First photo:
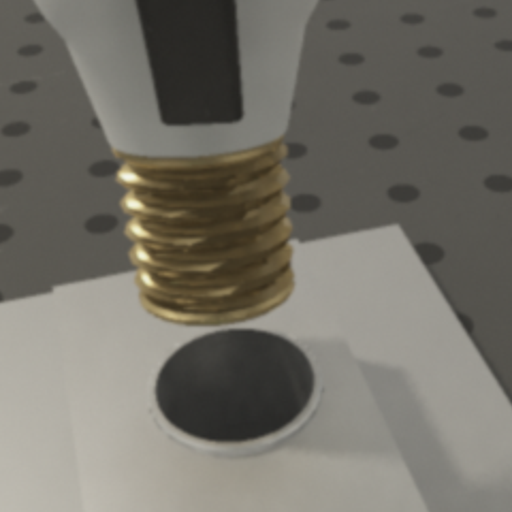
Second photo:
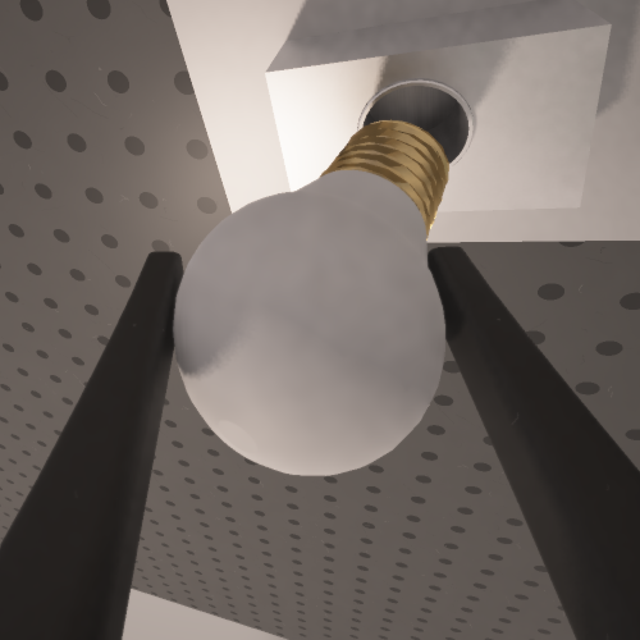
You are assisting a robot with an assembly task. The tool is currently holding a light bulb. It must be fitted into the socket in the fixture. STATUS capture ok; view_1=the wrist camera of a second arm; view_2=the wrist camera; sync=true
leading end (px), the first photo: [217, 294]
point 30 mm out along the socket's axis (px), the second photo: [419, 196]
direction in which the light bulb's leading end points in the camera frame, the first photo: [0.05, 0.86, 0.50]
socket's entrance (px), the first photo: [234, 381]
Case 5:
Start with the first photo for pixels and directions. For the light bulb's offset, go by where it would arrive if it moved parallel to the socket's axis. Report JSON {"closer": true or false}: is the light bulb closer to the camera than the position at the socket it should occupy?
{"closer": false}
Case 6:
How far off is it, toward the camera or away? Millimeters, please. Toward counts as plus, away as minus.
-5 mm
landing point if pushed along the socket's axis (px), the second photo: [394, 136]
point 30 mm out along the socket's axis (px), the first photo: [216, 239]
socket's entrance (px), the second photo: [413, 133]
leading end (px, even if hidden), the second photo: [395, 165]
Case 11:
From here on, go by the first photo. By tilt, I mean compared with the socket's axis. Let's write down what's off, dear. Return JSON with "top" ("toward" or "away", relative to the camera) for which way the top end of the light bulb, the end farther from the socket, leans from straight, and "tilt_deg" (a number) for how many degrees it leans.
{"top": "away", "tilt_deg": 16}
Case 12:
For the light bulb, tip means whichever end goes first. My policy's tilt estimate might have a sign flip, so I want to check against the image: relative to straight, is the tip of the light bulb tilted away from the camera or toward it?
The tip is tilted toward the camera.
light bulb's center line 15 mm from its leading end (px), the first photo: [207, 204]
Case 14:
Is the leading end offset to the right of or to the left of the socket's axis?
left
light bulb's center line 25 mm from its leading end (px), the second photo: [362, 222]
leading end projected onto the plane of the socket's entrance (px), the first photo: [226, 363]
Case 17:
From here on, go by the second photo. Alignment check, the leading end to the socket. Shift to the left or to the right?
right
